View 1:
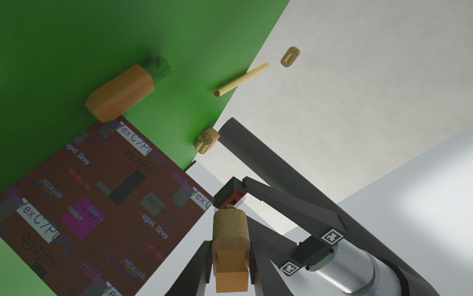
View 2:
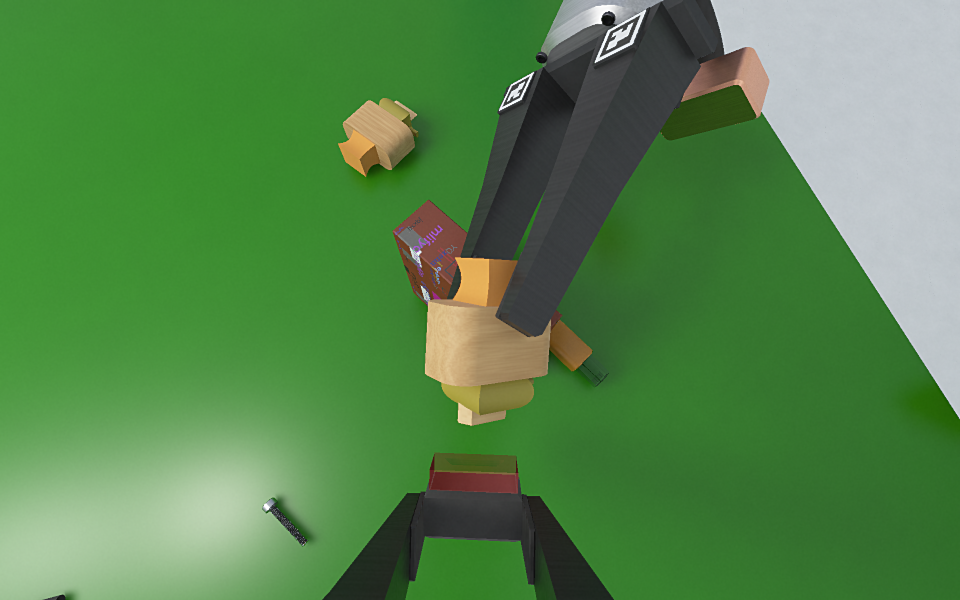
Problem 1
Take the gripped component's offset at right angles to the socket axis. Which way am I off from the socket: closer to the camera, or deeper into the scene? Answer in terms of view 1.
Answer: Closer to the camera.

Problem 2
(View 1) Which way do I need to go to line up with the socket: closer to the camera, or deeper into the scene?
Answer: Deeper into the scene.

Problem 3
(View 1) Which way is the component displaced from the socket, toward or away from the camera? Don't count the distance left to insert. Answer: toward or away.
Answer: toward

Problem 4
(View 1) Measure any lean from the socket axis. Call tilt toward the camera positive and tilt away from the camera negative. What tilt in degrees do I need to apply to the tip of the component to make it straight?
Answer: +2°

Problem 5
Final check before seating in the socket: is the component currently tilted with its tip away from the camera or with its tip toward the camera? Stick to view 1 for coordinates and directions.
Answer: It is tilted with its tip 2° away from the camera.

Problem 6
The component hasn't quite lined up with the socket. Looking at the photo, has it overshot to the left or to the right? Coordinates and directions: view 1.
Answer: It has overshot to the left.

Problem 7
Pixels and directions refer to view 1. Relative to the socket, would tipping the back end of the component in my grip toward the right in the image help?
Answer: No

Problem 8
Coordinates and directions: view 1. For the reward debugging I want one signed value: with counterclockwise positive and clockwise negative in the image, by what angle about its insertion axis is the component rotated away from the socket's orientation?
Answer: 38°

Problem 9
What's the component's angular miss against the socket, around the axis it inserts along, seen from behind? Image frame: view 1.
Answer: 38 degrees counterclockwise

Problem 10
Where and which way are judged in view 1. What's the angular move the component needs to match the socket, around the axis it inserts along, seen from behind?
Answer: 38 degrees clockwise
